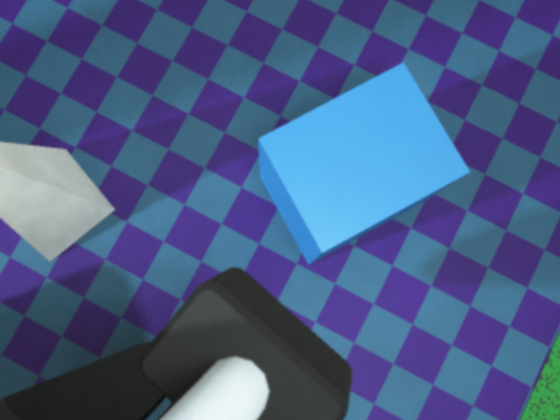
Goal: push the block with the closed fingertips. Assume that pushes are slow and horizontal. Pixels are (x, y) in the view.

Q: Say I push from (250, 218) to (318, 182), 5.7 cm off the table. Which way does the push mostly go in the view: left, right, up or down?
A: right

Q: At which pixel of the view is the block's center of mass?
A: (350, 174)

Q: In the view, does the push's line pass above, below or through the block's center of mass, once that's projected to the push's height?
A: Through it

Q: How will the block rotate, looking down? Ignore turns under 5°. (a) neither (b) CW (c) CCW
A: a
